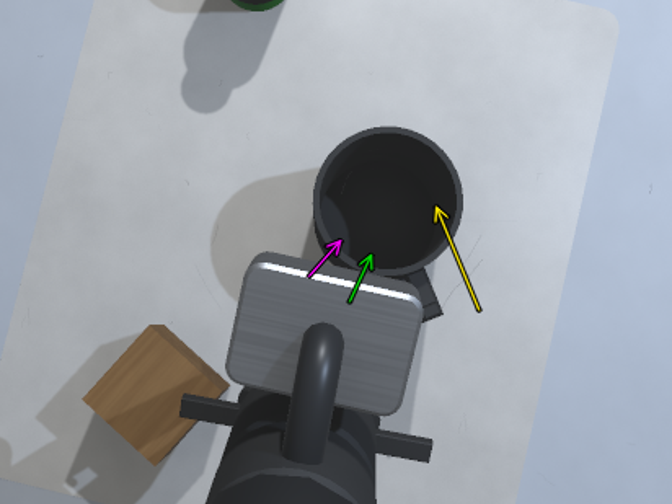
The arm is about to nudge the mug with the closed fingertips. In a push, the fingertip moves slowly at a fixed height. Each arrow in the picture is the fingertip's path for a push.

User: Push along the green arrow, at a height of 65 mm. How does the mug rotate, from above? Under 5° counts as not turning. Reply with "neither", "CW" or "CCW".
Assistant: neither
